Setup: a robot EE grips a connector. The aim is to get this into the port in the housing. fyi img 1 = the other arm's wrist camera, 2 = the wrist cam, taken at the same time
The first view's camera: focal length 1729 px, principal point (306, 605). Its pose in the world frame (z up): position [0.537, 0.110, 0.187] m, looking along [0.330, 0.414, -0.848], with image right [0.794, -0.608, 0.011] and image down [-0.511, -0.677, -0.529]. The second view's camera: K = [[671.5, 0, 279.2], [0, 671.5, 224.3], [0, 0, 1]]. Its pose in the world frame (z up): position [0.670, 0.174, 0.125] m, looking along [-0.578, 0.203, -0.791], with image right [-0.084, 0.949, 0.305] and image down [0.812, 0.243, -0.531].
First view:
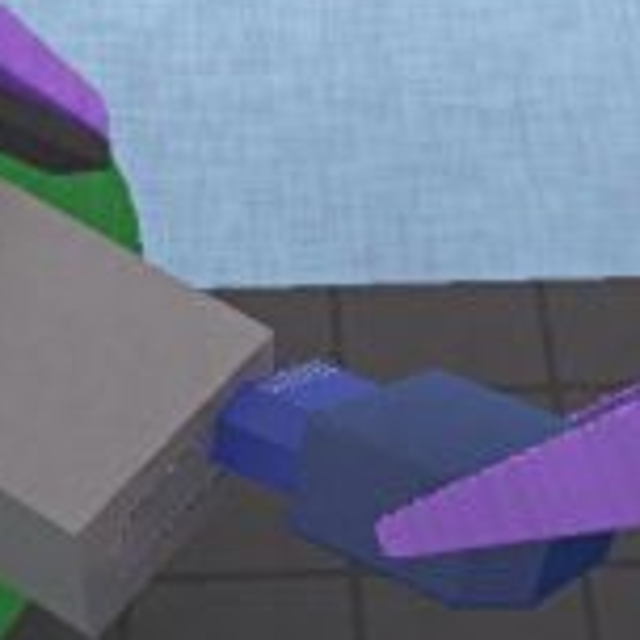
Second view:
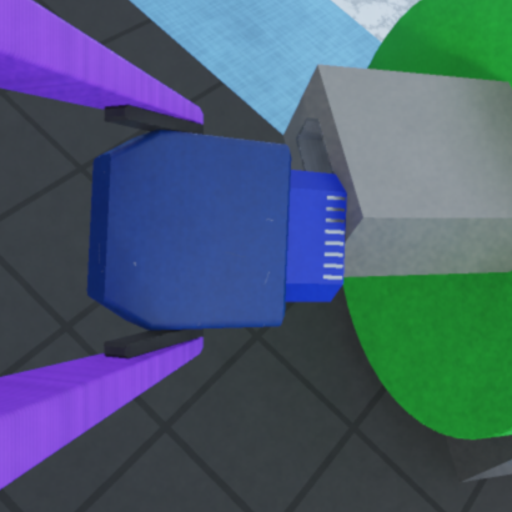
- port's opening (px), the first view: (182, 486)
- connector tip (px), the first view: (269, 405)
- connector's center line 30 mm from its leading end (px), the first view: (509, 508)
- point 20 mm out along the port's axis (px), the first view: (336, 580)
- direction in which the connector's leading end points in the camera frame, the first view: [-0.82, -0.40, 0.40]
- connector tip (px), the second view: (331, 237)
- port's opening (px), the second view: (318, 170)
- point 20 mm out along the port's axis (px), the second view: (208, 167)
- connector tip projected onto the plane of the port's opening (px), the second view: (337, 237)
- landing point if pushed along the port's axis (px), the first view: (262, 401)

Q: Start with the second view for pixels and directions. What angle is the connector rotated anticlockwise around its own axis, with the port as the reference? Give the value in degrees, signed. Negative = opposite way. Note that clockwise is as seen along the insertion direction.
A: -32

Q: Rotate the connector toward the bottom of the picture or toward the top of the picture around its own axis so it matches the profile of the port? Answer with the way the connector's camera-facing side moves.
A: up

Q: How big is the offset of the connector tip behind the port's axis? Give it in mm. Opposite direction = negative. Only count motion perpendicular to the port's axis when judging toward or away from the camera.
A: -8.2

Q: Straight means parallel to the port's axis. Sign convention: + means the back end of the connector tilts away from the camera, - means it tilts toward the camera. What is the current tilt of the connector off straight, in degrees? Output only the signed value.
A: -8

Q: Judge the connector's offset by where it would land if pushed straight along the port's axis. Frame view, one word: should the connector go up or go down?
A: up

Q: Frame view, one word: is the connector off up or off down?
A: down

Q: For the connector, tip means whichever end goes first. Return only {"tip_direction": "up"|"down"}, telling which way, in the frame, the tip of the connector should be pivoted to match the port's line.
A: {"tip_direction": "up"}

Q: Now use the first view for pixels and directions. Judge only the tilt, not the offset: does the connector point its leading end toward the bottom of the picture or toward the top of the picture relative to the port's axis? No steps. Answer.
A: down
